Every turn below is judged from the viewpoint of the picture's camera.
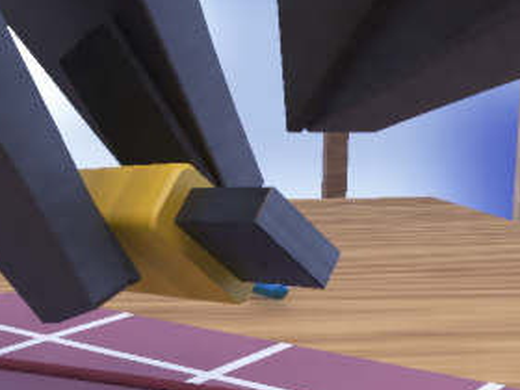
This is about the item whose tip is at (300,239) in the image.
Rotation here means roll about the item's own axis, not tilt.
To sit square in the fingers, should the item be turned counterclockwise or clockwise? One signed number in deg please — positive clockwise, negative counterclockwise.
+27
